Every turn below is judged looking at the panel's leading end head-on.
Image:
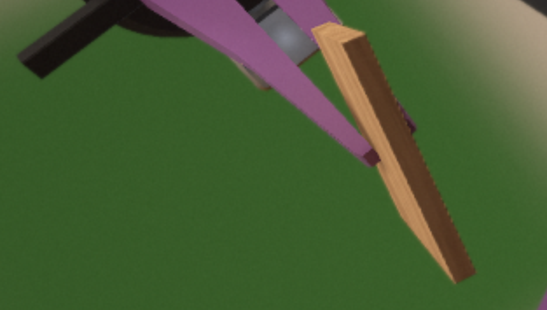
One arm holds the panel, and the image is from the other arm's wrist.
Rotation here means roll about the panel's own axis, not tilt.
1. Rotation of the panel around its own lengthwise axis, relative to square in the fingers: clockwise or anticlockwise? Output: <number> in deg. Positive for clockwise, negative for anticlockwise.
16
